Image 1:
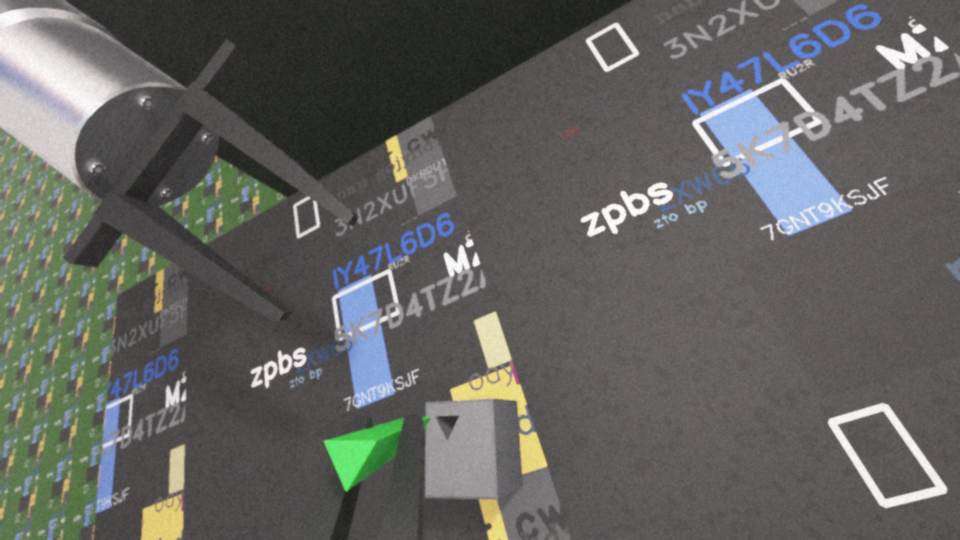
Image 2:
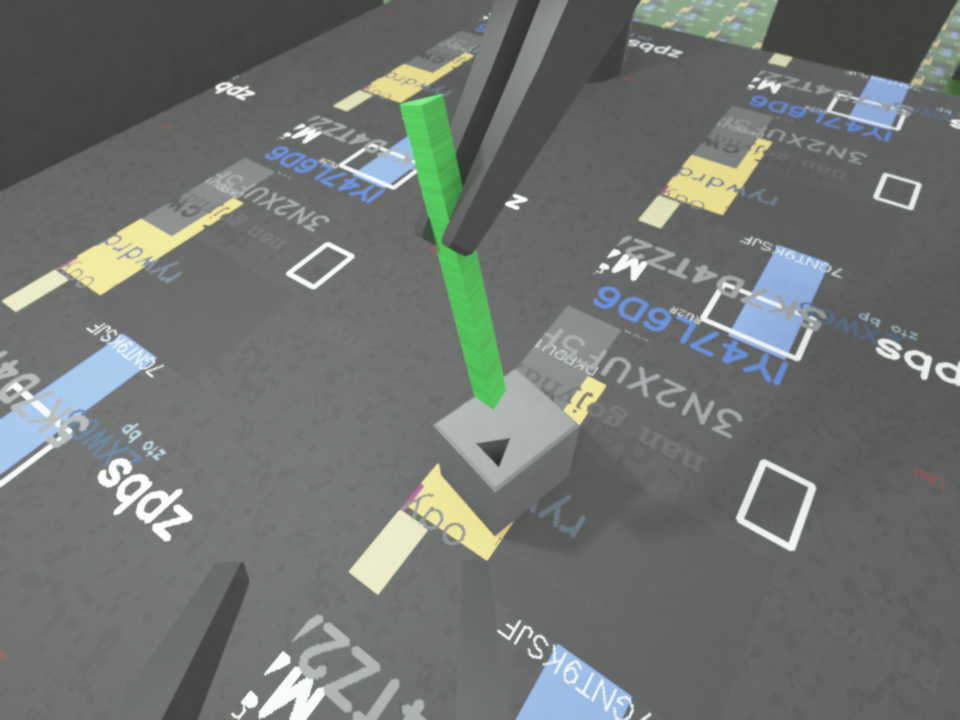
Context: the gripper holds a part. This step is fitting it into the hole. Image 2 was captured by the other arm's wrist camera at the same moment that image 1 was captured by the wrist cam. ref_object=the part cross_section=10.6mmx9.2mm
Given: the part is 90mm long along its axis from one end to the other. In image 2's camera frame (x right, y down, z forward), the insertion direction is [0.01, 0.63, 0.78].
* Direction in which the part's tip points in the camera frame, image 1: [0.01, 0.29, 0.96]
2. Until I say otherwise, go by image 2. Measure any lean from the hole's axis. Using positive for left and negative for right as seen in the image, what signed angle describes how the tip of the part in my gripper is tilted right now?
-11°
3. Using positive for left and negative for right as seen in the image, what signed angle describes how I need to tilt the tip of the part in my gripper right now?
11°
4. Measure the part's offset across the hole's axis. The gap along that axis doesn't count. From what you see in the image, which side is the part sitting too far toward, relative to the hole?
The left
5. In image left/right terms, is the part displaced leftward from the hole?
Yes
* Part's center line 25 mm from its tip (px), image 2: (476,333)
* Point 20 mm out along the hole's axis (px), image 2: (495,419)
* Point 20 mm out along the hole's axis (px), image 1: (427,425)
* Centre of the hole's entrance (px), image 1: (447,424)
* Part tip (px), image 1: (418,425)
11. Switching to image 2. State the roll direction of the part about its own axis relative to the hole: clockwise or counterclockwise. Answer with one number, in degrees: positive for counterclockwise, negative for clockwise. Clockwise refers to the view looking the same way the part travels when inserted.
-3
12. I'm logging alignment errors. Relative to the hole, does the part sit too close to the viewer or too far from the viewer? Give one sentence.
It sits too far from the viewer.
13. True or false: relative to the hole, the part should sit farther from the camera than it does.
False
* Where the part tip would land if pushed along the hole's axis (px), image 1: (450,423)
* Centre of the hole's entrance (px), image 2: (495,449)
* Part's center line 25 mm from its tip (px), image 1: (407,430)
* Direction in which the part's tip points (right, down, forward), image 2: [0.20, 0.82, 0.53]
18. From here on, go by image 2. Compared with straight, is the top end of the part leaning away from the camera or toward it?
Away
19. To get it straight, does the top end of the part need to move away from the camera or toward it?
Toward
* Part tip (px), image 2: (491,398)
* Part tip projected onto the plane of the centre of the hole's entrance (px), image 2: (491,446)
